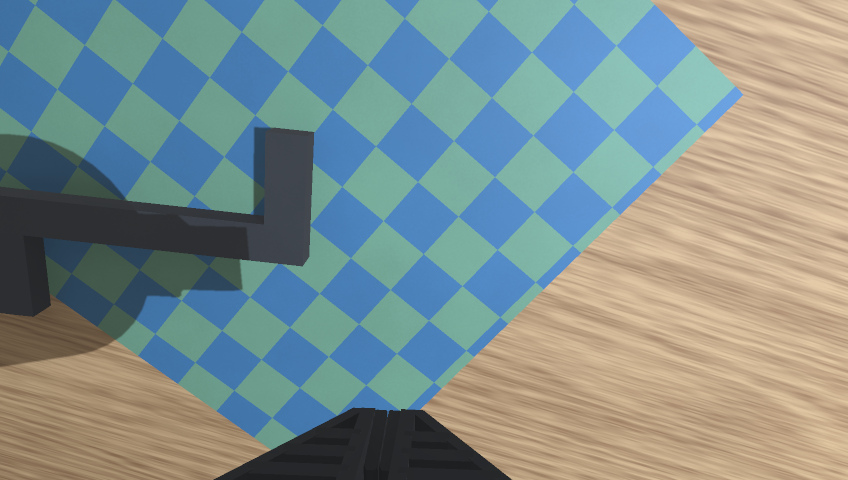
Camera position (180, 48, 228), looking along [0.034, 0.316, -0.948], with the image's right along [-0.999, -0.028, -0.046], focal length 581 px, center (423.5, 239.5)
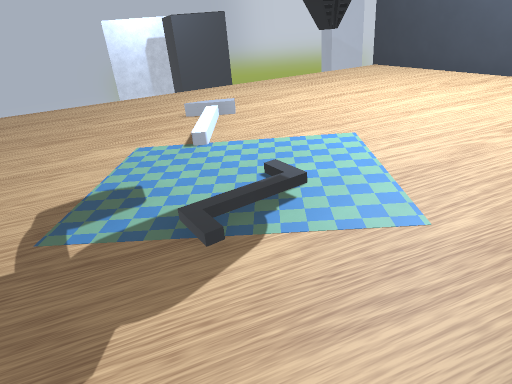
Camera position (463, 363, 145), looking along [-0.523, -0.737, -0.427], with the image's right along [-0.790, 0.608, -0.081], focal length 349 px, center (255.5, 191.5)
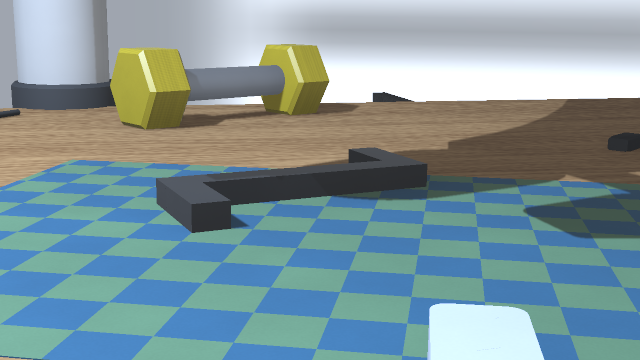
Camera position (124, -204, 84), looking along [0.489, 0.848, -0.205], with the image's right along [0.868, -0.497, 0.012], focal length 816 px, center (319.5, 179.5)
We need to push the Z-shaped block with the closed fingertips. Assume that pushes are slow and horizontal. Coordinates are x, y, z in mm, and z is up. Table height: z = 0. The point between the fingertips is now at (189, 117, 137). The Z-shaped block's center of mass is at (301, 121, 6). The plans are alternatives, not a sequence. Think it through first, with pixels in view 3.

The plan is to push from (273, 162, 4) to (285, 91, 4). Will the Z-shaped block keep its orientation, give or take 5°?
Center of mass: (299, 182)
Path: (208, 174) to (300, 201)
Looking along the push, its line passes 20 mm right of the center of mass.
Pushing on the right turns it counterclockwise.
Answer: No.

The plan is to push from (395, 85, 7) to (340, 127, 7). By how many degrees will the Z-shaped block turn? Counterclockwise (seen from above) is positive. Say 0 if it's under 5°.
Center of mass: (299, 182)
Path: (507, 175) to (363, 170)
Looking along the push, its line passes 28 mm right of the center of mass.
Pushing on the right turns it counterclockwise.
Answer: 15

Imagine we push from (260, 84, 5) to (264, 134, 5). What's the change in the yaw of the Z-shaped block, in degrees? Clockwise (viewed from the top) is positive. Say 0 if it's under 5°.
Center of mass: (299, 182)
Path: (254, 210) to (214, 185)
Looking along the push, its line passes 38 mm left of the center of mass.
Pushing on the left turns it clockwise.
Answer: 17
